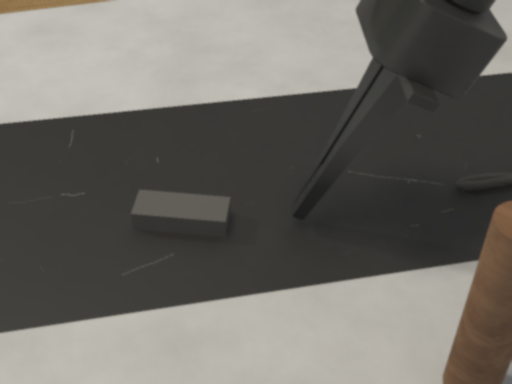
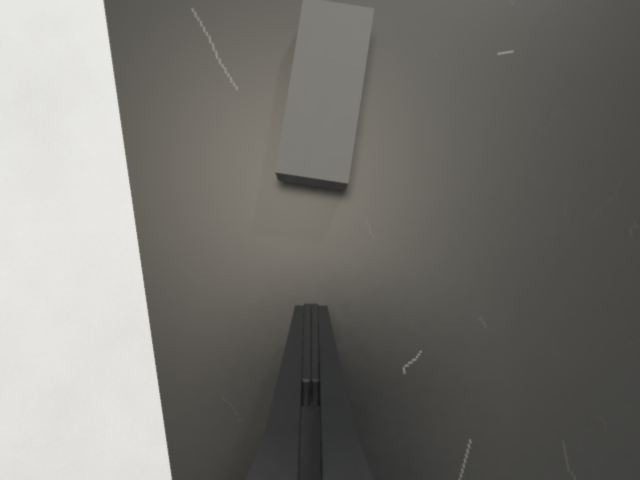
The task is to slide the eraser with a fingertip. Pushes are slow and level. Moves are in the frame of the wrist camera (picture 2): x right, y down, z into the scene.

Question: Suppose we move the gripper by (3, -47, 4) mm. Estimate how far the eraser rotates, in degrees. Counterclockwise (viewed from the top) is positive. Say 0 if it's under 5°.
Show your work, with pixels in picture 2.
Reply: The push goes from (311, 314) to (319, 171).
In picture 2, it goes mostly up.
The center of mass is at (324, 96).
The push's line passes through the center of mass.
Pushing up, through the center of mass, slides it with almost no turn.
Answer: 0
